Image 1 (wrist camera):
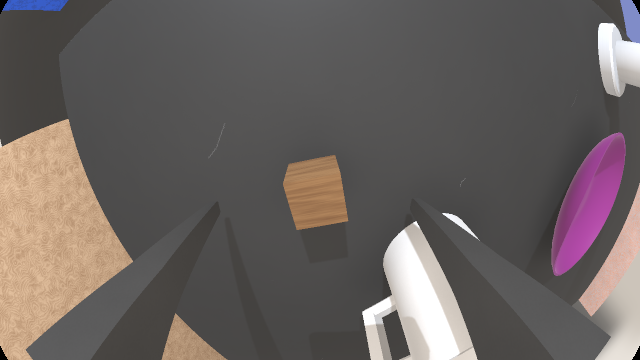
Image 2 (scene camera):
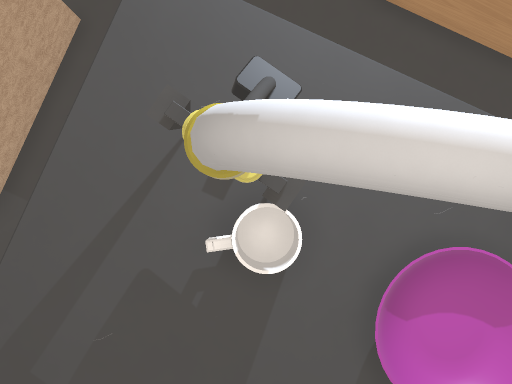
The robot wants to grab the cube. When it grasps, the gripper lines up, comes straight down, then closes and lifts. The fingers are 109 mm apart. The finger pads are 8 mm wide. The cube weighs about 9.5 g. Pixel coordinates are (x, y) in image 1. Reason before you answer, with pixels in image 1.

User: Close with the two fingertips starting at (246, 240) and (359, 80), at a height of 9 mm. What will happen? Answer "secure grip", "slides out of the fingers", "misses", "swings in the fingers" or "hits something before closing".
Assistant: Way in: clear.
The fingers overlap it by 17 mm from their tips.
They meet a corner or a slope.
That's too steep for friction to hold.
Answer: slides out of the fingers
